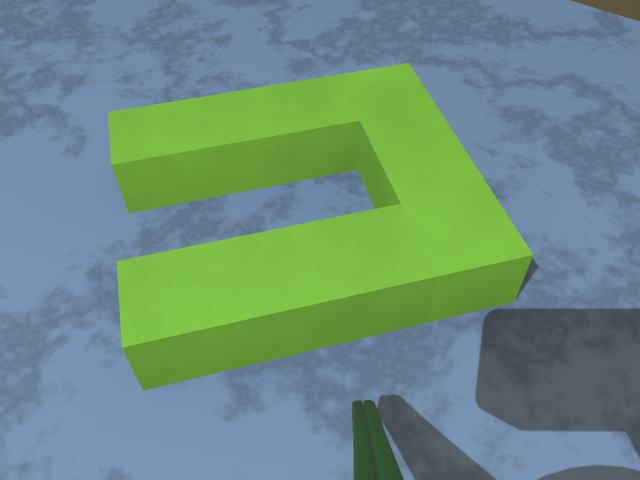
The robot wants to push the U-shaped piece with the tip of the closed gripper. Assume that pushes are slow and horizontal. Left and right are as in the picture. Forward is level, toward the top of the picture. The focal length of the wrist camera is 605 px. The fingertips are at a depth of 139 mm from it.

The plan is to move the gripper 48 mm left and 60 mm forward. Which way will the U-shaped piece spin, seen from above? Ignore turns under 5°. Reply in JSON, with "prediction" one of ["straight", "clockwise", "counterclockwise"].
{"prediction": "clockwise"}
